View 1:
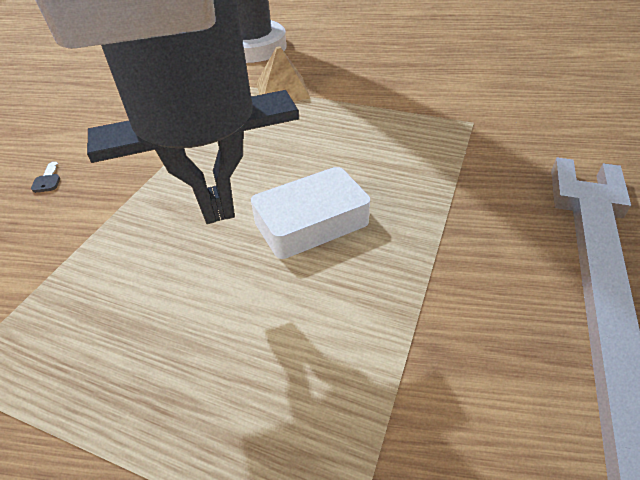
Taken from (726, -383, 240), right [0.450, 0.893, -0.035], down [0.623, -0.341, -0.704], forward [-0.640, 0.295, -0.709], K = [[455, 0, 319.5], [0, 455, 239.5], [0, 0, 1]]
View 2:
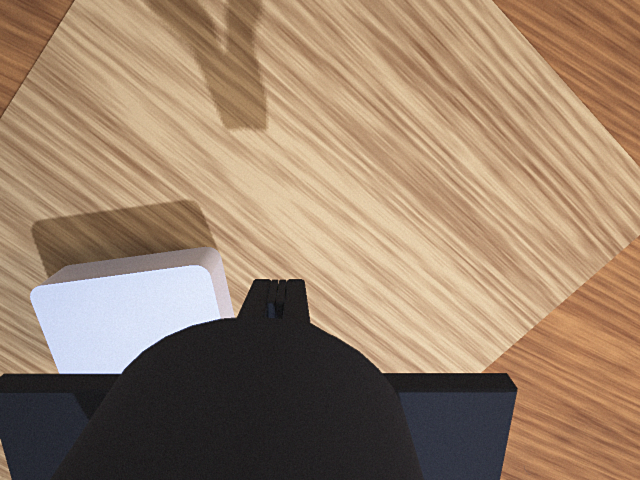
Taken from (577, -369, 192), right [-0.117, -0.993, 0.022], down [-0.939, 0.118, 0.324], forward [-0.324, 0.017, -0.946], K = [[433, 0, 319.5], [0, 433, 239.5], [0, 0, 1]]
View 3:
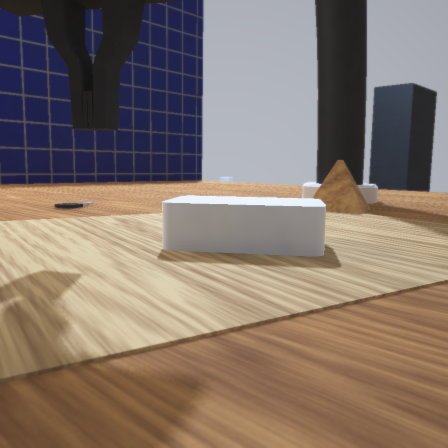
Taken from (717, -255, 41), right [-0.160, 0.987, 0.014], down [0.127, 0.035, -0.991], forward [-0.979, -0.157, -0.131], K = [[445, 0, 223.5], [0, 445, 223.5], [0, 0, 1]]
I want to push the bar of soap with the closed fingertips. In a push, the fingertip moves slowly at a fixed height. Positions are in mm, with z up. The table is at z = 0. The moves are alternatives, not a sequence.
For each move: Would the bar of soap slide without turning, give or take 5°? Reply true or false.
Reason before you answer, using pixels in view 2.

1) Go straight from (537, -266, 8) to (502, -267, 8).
Center of mass: (142, 315)
Path: (86, 216) to (109, 287)
Looking along the push, its line passes 13 mm right of the center of mass.
Pushing on the right turns it counterclockwise.
Answer: false

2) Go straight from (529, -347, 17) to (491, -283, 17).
Center of mass: (142, 315)
Path: (270, 217) to (143, 315)
The line of the push goes through the center of mass.
That leaves almost no lever to turn it.
Answer: true

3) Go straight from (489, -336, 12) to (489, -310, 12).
Center of mass: (142, 315)
Path: (261, 299) to (207, 306)
The line of the push goes through the center of mass.
That leaves almost no lever to turn it.
Answer: true
